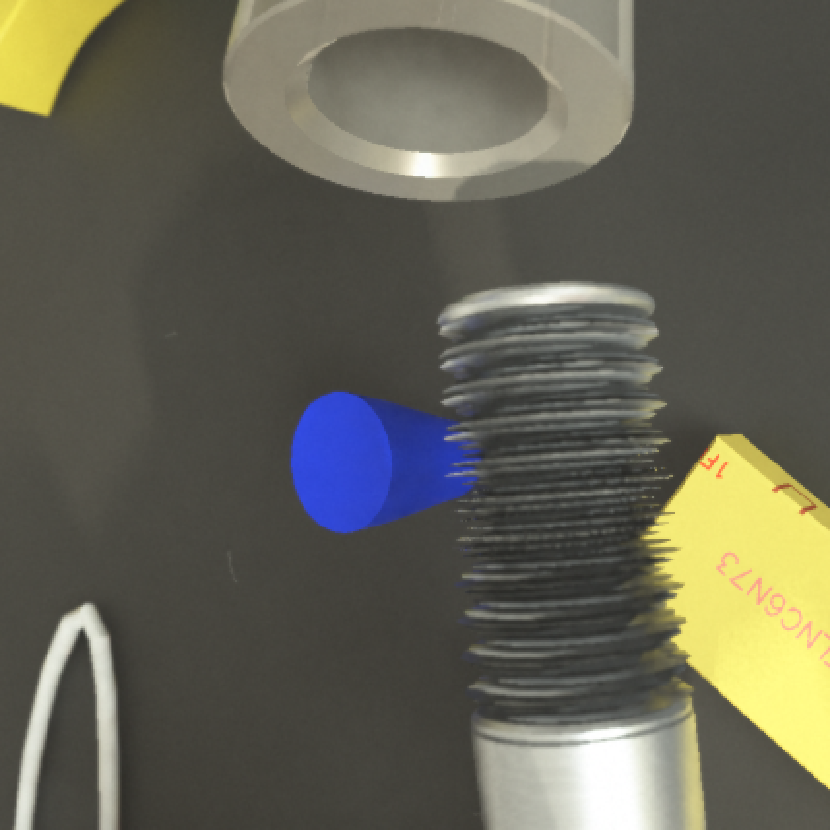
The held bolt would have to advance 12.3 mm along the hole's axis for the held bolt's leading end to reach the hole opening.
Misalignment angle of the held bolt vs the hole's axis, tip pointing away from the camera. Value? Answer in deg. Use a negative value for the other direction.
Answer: -9
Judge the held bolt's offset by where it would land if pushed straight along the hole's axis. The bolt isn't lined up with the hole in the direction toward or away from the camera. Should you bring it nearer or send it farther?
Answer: Nearer
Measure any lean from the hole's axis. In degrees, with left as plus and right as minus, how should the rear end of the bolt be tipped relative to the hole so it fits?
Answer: +6°
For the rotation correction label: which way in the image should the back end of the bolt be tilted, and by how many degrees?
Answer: Left, 6°
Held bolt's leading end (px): [546, 305]
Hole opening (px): [425, 111]
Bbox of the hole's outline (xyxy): [304, 41, 548, 169]
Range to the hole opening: 8.4 cm
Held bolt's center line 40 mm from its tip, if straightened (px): [545, 769]
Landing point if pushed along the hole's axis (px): [550, 181]
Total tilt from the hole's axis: 10°
